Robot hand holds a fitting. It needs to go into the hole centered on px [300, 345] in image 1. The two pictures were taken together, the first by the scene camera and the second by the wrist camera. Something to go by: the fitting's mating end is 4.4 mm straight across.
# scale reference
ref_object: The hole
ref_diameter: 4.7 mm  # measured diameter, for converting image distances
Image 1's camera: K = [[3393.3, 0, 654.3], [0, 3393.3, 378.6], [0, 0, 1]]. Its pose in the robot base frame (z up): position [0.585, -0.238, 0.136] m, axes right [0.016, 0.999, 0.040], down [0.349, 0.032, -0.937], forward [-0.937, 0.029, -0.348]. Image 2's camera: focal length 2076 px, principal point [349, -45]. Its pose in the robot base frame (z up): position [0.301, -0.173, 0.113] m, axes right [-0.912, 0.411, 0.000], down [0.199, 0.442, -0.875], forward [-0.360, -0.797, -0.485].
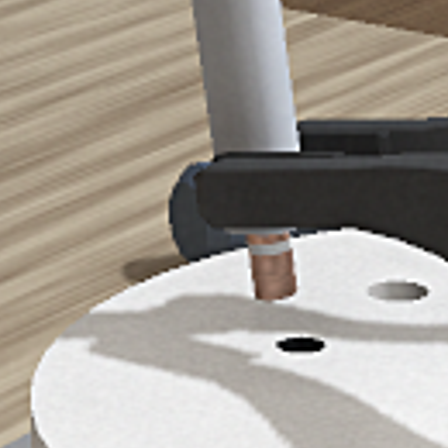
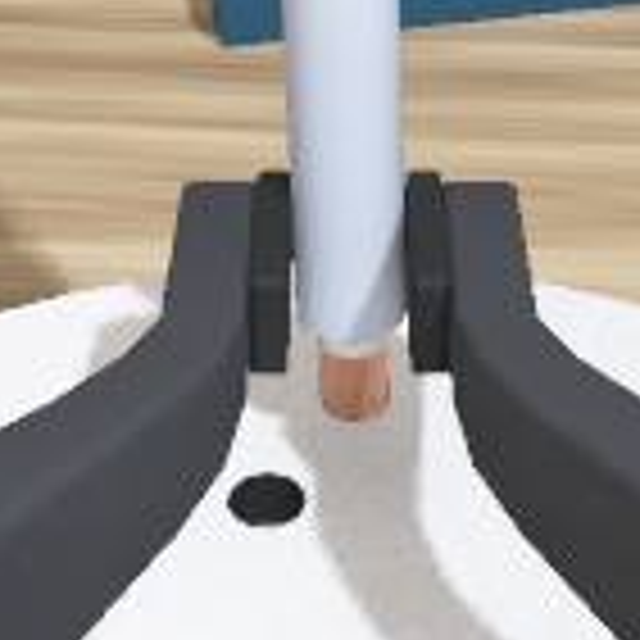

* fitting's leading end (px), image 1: [276, 294]
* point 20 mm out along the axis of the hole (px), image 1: [301, 153]
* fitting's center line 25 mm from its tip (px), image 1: [243, 55]
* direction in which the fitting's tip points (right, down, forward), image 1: [0.10, 0.94, 0.32]
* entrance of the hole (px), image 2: [266, 500]
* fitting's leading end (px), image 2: [355, 403]
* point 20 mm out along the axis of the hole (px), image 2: [259, 242]
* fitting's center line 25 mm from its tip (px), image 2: [342, 49]
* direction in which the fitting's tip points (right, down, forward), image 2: [0.03, 0.93, 0.36]
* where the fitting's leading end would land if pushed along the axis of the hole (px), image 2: [355, 435]
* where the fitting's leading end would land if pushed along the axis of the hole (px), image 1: [276, 319]
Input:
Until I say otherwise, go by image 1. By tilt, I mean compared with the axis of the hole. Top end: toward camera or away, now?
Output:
away
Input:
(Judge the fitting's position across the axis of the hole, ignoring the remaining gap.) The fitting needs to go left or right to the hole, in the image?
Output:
Right
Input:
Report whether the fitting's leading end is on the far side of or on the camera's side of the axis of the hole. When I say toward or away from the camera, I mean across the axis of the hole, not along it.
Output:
far side
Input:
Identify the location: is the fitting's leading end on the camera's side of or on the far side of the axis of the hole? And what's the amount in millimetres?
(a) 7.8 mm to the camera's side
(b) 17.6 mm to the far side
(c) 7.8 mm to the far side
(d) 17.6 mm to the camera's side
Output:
c
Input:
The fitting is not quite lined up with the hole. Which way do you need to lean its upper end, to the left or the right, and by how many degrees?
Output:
To the right, 8°
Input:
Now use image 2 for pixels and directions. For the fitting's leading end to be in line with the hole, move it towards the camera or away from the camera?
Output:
towards
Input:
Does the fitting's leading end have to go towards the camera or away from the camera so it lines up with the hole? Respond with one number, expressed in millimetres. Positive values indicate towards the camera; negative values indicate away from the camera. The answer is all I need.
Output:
5.8
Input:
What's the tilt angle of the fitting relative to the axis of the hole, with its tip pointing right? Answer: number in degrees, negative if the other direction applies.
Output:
2
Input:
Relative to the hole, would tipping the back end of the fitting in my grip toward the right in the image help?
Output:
Yes
